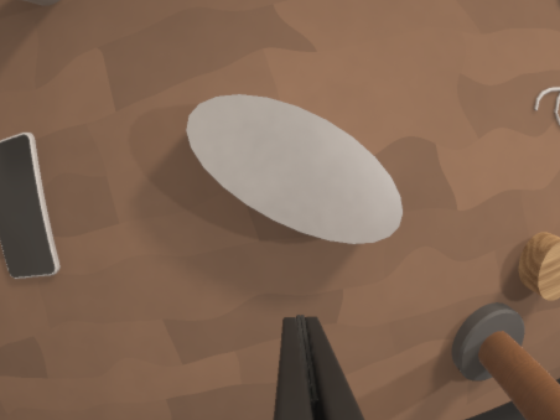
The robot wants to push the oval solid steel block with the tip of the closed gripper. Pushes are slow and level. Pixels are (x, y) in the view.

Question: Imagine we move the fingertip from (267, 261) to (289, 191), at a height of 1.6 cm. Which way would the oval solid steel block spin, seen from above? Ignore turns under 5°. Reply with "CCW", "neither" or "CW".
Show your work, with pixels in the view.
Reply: In the view, it goes mostly up.
The center of mass is at (297, 168).
The push's line passes through the center of mass.
Pushing up, through the center of mass, slides it with almost no turn.
Answer: neither
